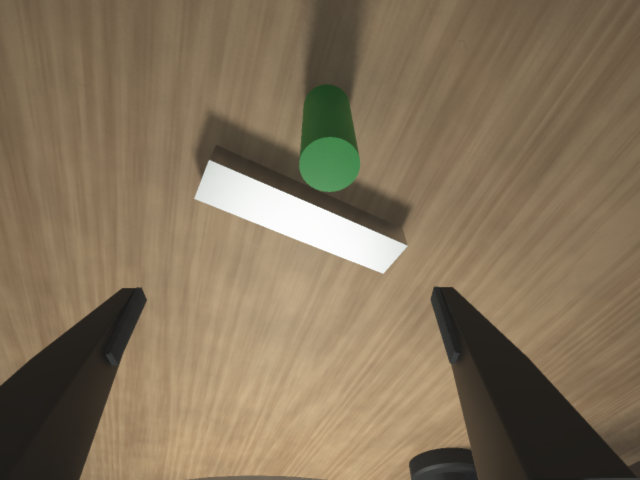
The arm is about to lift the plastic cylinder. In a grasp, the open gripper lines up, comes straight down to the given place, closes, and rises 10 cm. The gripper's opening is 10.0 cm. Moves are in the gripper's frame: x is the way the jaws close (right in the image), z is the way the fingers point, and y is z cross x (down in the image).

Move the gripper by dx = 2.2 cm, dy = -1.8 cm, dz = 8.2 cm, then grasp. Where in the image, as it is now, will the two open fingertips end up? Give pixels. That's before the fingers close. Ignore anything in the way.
[237, 141] and [443, 141]

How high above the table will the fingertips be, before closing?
2.3 cm

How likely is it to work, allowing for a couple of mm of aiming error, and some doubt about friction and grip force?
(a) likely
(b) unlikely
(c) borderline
a

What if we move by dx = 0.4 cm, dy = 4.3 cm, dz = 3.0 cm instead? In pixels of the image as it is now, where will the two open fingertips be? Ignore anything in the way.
[200, 308] and [407, 307]

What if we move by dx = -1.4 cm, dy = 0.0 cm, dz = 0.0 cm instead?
[103, 293] and [390, 292]

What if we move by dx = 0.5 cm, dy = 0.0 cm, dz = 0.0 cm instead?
[158, 293] and [444, 292]

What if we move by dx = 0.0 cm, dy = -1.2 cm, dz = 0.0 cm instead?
[134, 268] and [438, 268]

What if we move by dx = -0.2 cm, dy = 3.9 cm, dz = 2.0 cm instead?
[180, 317] and [400, 316]

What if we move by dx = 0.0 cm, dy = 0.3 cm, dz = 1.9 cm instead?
[164, 261] and [418, 260]

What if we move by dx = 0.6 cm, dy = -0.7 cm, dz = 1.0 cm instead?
[164, 259] and [445, 258]

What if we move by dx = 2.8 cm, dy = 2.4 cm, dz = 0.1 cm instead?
[234, 332] and [489, 331]
